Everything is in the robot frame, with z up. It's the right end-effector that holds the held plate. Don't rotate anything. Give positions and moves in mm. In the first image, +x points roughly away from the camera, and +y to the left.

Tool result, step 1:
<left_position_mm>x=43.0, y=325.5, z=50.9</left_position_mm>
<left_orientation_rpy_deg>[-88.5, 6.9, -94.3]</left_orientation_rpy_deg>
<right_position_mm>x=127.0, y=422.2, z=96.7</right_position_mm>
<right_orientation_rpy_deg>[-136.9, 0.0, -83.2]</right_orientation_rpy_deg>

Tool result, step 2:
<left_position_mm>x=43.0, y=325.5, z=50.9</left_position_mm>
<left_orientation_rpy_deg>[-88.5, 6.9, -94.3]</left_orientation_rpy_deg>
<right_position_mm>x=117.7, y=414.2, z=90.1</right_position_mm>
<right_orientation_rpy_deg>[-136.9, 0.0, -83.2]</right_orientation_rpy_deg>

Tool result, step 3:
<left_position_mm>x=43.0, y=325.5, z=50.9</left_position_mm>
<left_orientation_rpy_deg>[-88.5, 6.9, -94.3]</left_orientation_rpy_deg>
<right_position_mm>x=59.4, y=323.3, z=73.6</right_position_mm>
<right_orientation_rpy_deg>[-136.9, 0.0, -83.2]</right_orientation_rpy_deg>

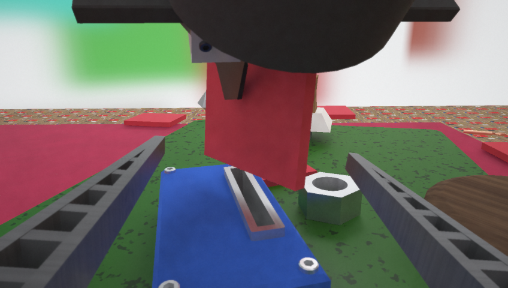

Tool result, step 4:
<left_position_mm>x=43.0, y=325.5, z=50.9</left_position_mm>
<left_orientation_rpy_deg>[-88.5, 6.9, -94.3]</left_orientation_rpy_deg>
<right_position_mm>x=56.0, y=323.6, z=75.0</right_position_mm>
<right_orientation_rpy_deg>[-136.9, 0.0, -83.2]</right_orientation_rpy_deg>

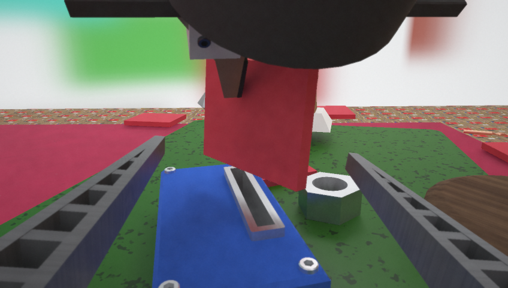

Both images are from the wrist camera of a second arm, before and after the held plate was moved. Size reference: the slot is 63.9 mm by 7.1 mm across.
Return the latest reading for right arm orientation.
[-136.9, 0.0, -83.2]
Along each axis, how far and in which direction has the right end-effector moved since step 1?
x=-71.0, y=-98.6, z=-21.7
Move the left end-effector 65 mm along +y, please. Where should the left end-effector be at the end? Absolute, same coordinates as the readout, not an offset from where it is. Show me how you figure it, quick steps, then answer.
Now at x=43.0, y=325.5, z=50.9
Move by x=0.0, y=65.0, z=0.0
x: 43.0 + 0.0 = 43.0
y: 325.5 + 65.0 = 390.5
z: 50.9 + 0.0 = 50.9
Answer: x=43.0, y=390.5, z=50.9
